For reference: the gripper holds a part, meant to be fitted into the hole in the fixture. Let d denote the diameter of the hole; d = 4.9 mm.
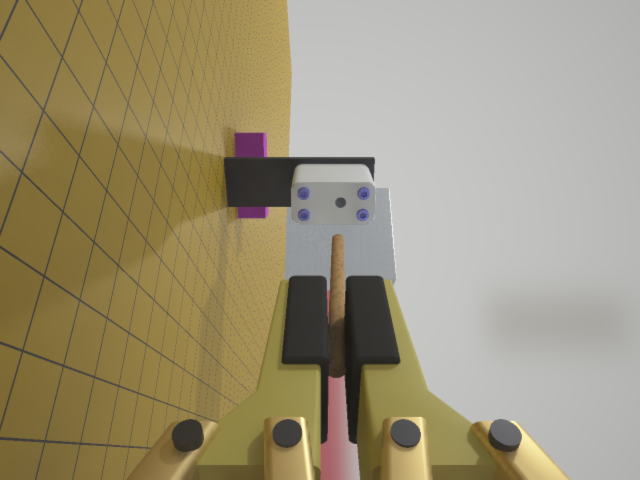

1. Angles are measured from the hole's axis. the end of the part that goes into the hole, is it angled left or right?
right
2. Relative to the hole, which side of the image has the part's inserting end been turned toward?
Right
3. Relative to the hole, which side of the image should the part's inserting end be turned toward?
Left
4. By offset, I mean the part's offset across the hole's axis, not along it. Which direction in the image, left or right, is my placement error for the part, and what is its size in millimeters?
Left, 2.7 mm
